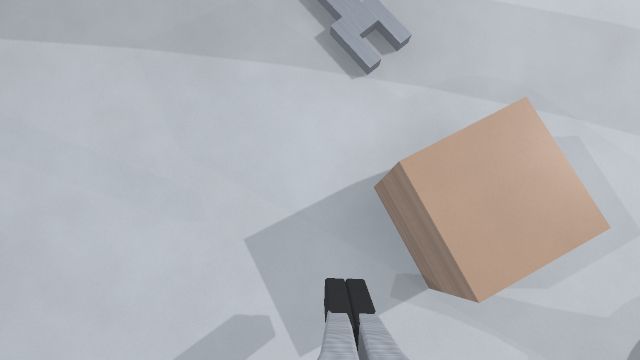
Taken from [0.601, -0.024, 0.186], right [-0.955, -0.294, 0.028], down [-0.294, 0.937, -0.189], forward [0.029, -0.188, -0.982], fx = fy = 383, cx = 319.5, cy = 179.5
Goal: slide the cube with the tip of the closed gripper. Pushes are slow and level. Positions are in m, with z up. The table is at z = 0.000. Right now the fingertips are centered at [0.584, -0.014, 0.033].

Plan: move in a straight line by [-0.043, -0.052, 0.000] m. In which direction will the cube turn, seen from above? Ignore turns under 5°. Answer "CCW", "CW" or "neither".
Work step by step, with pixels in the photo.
The push goes from [344, 292] to [482, 198].
In the photo, it goes mostly right.
The center of mass is at [471, 204]. Projected to the push's height, it's at [477, 202].
The push's line passes through the center of mass.
Pushing right, through the center of mass, slides it with almost no turn.
Answer: neither
